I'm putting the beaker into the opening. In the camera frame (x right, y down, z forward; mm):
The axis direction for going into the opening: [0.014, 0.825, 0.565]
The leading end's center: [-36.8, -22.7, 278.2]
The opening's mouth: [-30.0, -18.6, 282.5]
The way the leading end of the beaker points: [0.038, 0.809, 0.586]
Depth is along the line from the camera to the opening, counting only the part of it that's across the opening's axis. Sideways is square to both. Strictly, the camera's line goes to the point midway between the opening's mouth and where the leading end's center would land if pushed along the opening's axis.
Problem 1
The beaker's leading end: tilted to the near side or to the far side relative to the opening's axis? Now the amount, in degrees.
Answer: Far side, 1°
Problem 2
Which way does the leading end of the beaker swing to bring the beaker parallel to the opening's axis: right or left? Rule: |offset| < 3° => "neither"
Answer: neither
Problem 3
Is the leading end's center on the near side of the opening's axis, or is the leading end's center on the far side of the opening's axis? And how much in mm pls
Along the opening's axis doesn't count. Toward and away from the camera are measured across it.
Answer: Near side, 0.3 mm
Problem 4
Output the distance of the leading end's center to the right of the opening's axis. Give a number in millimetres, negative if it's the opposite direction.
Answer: -6.7
